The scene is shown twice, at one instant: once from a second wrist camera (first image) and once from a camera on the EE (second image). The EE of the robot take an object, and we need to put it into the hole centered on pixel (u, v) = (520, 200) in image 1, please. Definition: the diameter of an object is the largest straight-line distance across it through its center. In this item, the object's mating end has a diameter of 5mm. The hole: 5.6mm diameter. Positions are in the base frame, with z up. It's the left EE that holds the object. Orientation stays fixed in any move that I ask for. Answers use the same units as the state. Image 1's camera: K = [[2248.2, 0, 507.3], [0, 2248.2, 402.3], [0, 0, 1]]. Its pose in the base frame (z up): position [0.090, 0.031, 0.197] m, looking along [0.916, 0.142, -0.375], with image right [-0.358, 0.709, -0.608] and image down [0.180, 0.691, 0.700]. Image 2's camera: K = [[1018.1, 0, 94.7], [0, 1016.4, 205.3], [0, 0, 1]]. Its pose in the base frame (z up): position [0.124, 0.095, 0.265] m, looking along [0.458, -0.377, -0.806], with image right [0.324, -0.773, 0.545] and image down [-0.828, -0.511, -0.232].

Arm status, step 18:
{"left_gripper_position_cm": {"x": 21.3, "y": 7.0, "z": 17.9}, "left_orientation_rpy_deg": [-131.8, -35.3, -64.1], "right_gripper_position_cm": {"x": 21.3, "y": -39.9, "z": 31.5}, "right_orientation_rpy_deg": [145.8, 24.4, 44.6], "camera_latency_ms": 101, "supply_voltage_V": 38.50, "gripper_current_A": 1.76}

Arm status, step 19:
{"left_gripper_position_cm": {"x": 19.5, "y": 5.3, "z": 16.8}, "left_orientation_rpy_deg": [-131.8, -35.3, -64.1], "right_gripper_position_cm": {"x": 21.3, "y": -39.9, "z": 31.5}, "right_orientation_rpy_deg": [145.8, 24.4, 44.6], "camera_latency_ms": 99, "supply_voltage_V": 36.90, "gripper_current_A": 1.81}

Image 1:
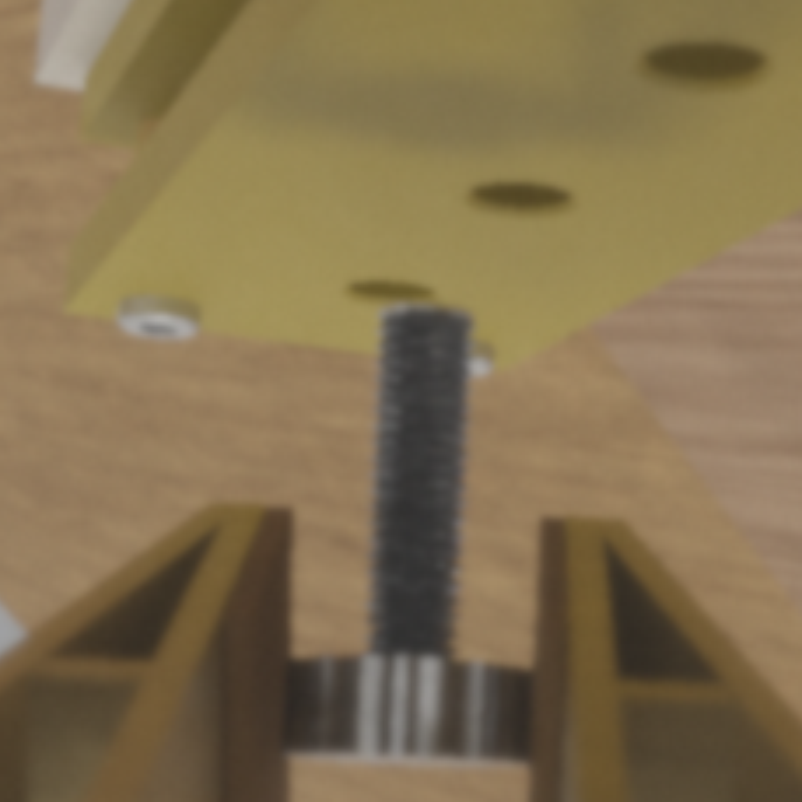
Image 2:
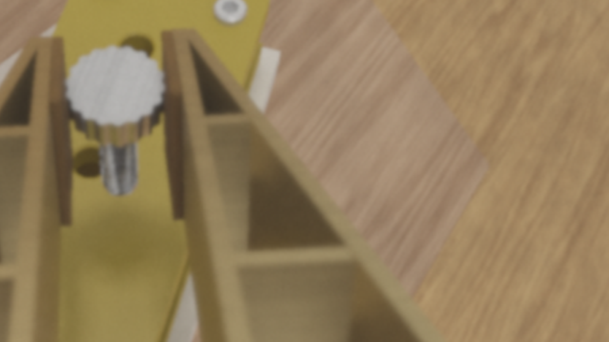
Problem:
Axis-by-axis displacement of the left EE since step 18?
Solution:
{"x": -1.8, "y": -1.7, "z": -1.1}
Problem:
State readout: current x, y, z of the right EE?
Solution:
{"x": 21.3, "y": -39.9, "z": 31.5}
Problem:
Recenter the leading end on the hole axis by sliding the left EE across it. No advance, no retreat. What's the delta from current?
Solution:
{"x": 0.7, "y": 0.6, "z": -0.4}
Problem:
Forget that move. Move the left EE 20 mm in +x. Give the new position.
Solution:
{"x": 21.5, "y": 5.3, "z": 16.8}
